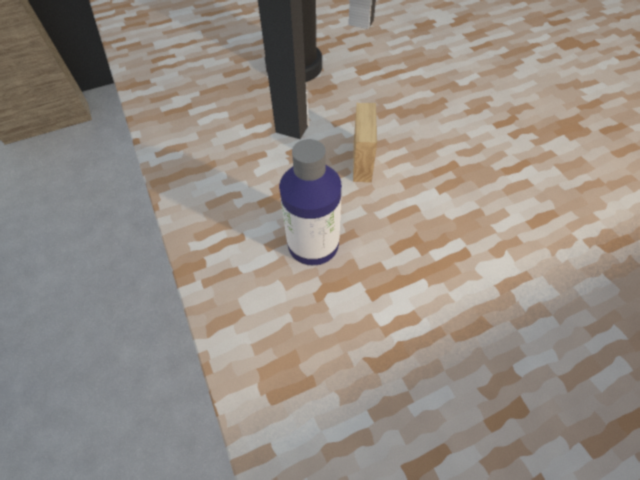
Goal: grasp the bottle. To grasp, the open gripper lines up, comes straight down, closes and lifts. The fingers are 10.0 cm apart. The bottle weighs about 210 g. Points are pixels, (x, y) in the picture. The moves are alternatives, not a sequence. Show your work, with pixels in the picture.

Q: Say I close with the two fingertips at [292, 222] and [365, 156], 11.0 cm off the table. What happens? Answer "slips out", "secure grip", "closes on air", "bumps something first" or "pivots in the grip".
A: Way in: clear.
The fingers overlap it by 0.7 cm from their tips.
They meet a corner or a slope.
That's too steep for friction to hold.
Answer: slips out

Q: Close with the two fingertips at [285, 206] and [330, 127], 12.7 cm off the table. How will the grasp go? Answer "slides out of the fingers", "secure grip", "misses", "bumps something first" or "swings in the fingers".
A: Way in: clear.
The fingers overlap it by 1.4 cm from their tips.
Width at the pads: 2.7 cm
Once gripped, the pads press on it head-on.
Weight: about 210 g
Center of mass: [311, 211], 0.1 cm horizontally from the middle of where it's gripped
The pads can hold that.
Answer: secure grip
